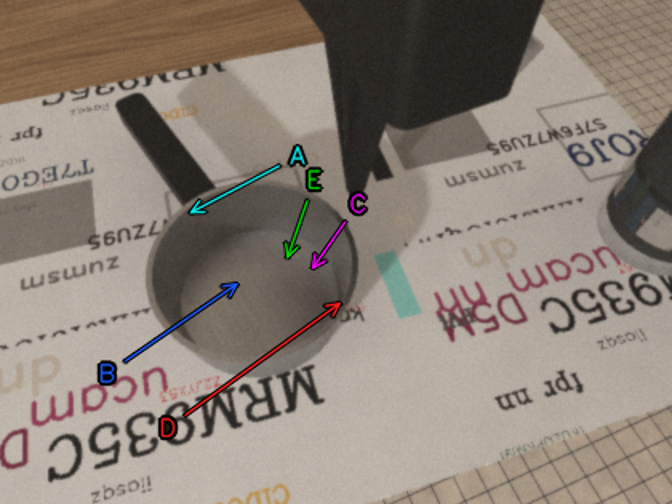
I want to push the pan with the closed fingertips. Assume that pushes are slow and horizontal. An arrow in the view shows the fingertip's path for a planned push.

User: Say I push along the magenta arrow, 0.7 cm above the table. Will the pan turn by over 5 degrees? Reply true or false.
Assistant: true
